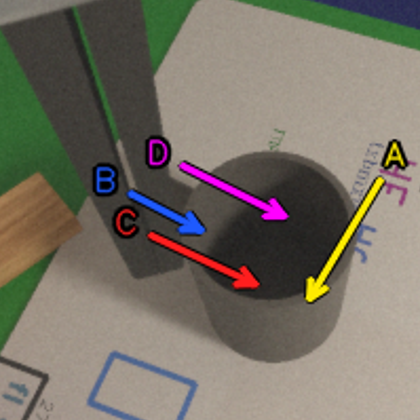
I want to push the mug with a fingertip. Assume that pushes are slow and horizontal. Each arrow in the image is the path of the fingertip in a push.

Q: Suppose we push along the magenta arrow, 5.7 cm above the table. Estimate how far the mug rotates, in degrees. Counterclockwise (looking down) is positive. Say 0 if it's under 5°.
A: -32
